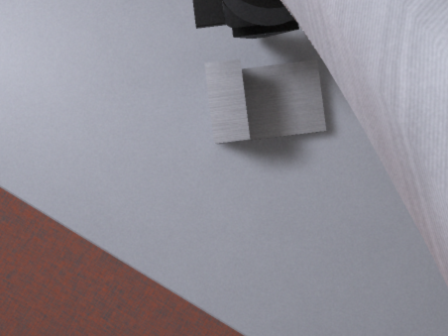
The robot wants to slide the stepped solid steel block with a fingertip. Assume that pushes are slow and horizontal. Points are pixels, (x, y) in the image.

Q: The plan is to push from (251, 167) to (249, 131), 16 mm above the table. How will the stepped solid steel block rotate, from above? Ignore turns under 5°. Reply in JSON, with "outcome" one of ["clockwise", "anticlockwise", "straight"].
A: {"outcome": "straight"}
